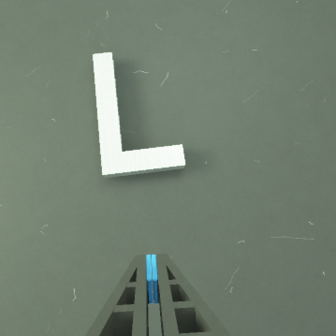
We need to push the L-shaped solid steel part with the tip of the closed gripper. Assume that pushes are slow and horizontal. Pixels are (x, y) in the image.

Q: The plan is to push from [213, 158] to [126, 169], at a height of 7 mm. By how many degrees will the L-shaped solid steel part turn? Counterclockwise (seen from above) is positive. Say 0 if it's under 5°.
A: -28
